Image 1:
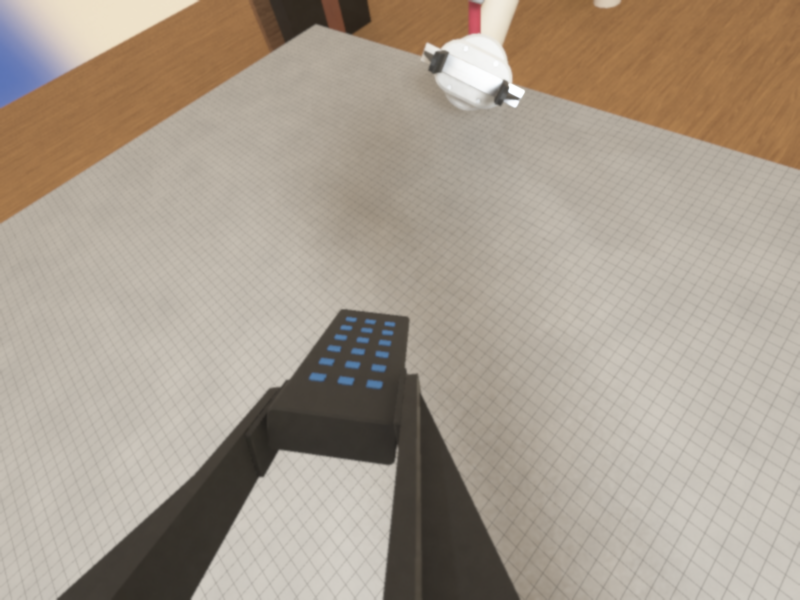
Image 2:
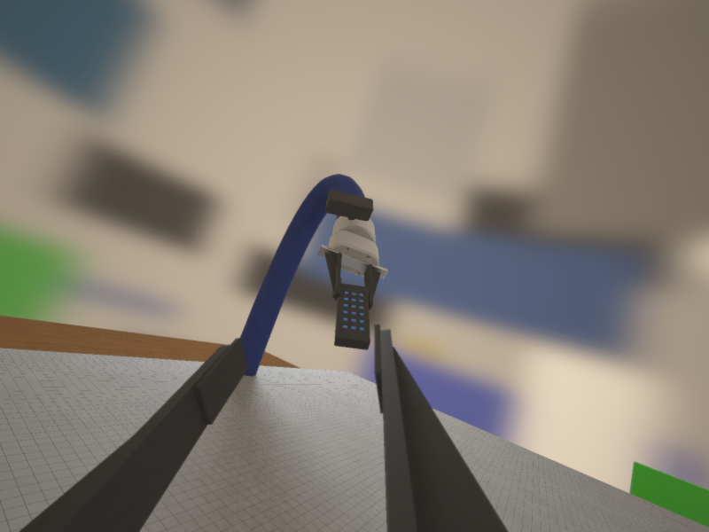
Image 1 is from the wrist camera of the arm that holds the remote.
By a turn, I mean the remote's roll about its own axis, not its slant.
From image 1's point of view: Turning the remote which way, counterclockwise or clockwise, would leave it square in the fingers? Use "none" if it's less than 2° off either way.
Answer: Counterclockwise
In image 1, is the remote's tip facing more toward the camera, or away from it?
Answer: Away
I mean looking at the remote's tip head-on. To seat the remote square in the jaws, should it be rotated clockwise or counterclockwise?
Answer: Clockwise
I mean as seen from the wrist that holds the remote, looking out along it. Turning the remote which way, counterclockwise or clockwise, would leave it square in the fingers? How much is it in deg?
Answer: Counterclockwise, 14.1°
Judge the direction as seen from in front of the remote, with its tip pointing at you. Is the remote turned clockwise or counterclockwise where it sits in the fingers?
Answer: Counterclockwise
